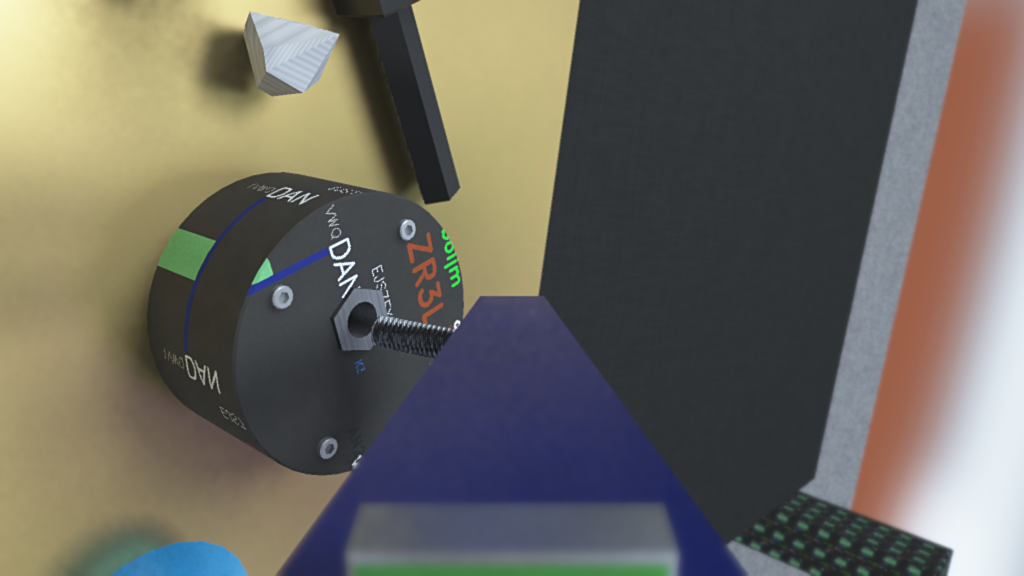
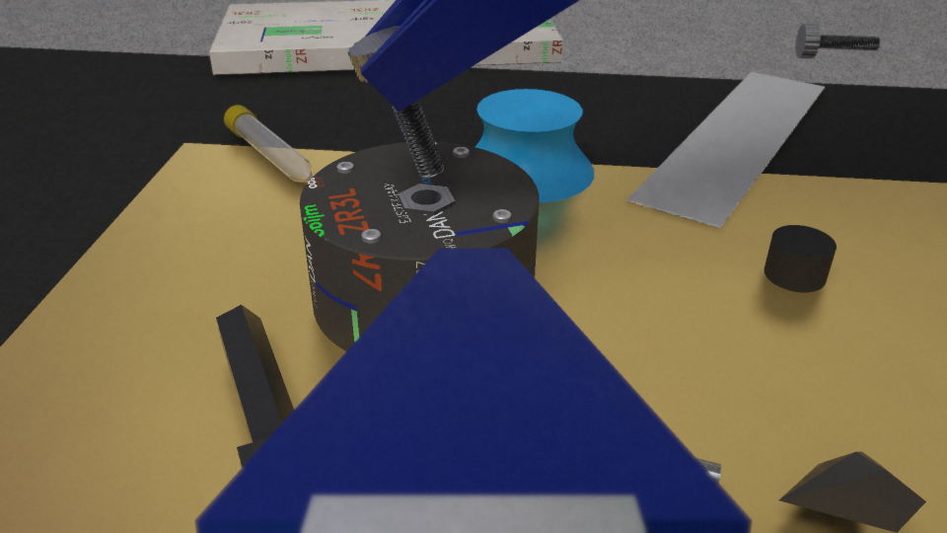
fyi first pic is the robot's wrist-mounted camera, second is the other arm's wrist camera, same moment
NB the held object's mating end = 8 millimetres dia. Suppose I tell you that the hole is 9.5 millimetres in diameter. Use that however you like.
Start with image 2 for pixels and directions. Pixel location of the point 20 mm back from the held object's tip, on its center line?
(409, 113)
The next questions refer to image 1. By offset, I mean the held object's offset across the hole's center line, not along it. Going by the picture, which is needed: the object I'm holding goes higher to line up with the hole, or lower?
higher
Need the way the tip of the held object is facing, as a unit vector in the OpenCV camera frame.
[-0.93, -0.16, 0.34]
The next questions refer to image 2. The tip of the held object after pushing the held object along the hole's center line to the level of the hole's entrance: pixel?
(433, 197)
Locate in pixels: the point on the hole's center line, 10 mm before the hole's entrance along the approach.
(425, 168)
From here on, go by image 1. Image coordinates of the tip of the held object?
(378, 330)
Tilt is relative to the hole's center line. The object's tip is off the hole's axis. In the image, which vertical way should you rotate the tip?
Up
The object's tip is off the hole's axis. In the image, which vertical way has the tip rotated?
Down
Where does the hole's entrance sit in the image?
(362, 319)
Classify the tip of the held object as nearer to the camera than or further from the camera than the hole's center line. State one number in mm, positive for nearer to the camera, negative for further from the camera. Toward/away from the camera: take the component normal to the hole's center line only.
1.7
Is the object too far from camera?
No
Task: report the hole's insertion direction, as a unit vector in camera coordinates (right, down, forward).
[-0.76, -0.22, 0.61]
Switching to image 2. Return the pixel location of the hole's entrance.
(426, 197)
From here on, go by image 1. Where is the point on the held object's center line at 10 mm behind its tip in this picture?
(415, 337)
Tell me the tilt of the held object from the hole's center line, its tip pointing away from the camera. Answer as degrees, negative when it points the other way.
-17
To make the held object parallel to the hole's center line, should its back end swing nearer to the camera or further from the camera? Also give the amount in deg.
17° nearer
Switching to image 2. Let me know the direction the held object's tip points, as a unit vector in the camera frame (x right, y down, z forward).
[0.31, 0.79, 0.53]
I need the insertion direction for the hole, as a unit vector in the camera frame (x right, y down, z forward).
[-0.01, 0.83, 0.56]
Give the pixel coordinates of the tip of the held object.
(432, 171)
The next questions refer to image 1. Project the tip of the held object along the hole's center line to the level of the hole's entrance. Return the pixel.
(356, 322)
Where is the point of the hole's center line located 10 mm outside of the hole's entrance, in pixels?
(388, 329)
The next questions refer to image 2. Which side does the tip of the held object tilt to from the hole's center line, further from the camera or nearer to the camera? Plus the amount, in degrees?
1° nearer
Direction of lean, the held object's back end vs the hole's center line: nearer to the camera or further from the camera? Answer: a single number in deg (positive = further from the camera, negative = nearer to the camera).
1
